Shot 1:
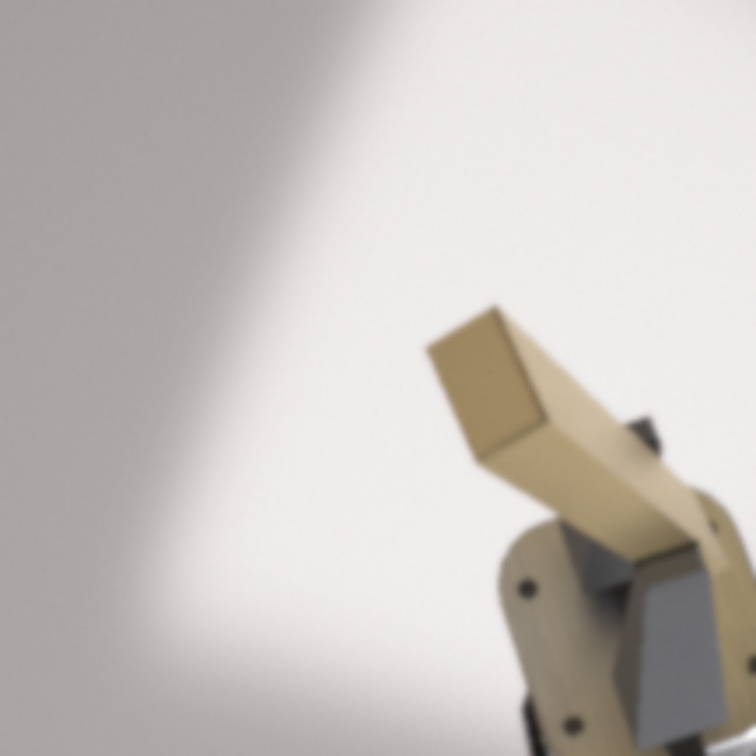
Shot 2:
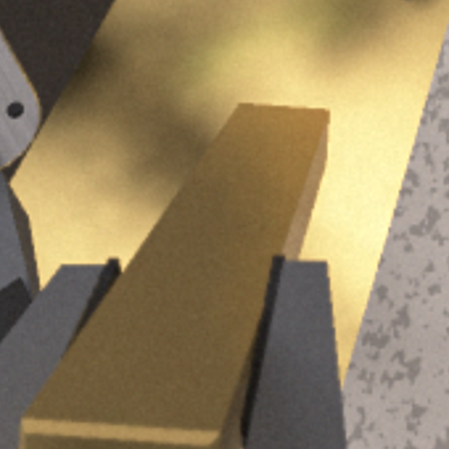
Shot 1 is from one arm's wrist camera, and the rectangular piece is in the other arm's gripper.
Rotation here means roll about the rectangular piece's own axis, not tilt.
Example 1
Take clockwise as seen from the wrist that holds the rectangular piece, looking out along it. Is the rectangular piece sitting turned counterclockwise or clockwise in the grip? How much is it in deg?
5 degrees clockwise
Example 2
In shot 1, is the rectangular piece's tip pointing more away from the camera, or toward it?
Toward
